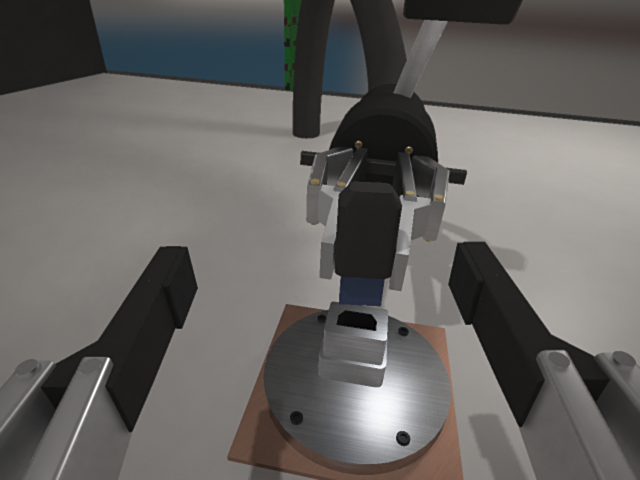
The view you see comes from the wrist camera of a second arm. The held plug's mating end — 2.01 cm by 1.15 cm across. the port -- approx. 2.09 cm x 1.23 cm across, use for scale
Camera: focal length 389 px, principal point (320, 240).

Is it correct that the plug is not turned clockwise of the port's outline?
Yes
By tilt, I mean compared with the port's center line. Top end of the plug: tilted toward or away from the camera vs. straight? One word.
away
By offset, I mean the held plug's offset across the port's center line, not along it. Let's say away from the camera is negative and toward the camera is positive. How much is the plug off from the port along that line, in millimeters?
+5.6 mm
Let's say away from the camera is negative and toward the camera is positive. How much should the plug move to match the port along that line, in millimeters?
-5.6 mm
